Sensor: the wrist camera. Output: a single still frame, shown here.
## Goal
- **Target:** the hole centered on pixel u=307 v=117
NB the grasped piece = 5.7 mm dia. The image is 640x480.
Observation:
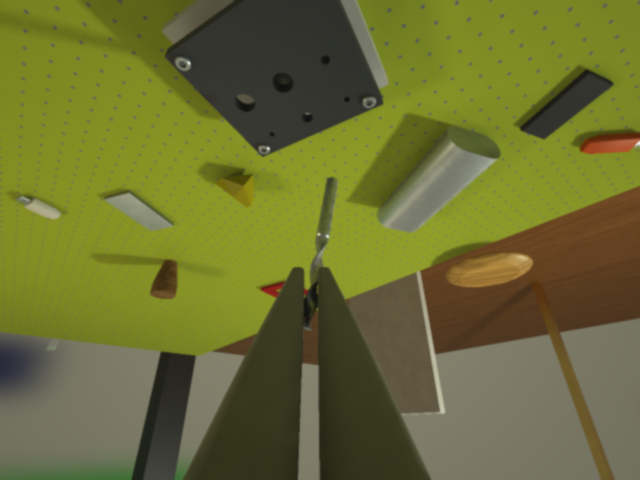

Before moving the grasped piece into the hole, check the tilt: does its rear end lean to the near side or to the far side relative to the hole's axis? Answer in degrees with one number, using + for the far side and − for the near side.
+1
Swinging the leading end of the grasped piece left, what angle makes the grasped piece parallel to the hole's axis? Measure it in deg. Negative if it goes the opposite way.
+9
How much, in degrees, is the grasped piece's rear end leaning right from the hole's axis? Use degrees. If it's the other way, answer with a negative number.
-9
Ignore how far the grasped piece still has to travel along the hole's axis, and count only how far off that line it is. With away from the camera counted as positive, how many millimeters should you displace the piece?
-6.5 mm
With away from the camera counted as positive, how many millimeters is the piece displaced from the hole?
6.5 mm
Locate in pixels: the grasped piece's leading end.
(332, 180)
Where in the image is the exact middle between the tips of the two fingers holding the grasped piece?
(311, 283)
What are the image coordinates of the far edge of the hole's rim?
(307, 122)
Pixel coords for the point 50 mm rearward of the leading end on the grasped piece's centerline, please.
(315, 276)
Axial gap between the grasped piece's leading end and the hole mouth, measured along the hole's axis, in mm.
36.2 mm
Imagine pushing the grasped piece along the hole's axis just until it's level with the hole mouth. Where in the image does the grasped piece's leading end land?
(330, 127)
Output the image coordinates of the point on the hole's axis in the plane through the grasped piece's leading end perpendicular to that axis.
(306, 171)
